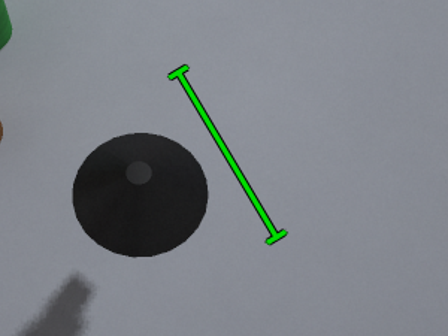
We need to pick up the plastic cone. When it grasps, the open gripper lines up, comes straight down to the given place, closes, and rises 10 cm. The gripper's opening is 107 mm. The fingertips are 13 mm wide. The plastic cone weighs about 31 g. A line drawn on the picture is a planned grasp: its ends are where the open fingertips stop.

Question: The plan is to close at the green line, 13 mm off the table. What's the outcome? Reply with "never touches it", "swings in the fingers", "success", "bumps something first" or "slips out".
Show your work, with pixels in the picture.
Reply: Open fingertips: (178, 72) and (276, 237)
Way in: clear.
Between the pads: nothing. They close 24 mm to the side of it.
Answer: never touches it
